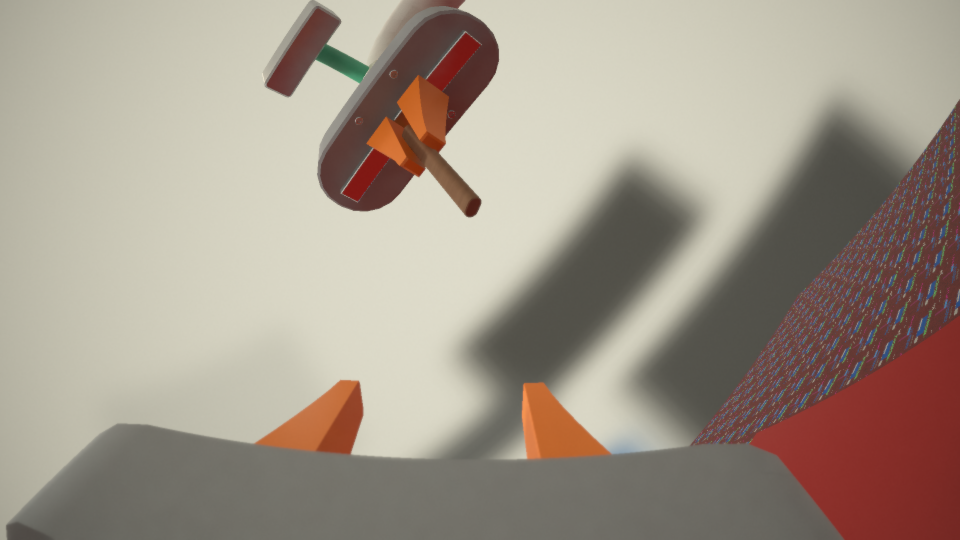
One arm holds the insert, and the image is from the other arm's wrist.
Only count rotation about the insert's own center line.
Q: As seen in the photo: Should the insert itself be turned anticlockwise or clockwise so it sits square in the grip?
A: clockwise
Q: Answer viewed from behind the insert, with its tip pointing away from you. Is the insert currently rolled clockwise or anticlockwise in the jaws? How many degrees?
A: clockwise, 18 degrees
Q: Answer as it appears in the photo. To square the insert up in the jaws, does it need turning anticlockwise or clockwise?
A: clockwise
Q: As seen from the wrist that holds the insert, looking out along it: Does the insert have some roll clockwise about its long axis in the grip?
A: yes
